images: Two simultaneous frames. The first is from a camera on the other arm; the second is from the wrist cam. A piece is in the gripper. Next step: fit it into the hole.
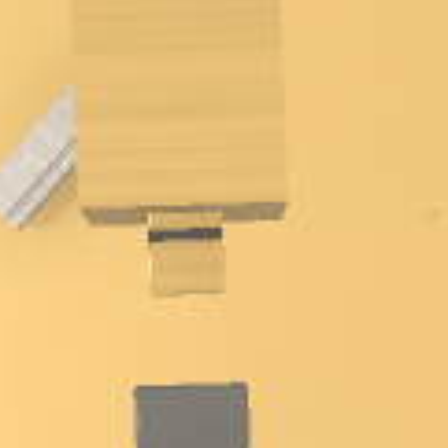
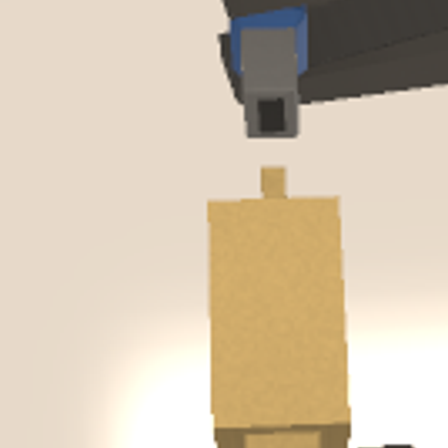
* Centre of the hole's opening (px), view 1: x=191, y=384
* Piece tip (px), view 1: x=187, y=293
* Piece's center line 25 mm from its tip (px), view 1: x=178, y=50
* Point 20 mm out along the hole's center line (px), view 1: x=184, y=190
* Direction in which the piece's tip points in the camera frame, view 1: [0.04, 1.00, 0.02]
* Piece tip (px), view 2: x=273, y=180
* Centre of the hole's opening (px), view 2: x=271, y=115
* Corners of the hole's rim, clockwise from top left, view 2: x=257, y=99, x=284, y=98, x=285, y=131, x=259, y=132
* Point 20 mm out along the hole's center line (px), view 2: x=276, y=256
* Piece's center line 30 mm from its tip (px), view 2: x=281, y=404
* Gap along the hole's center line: 9.4 mm
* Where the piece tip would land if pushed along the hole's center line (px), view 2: x=271, y=115
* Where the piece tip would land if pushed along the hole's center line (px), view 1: x=191, y=384
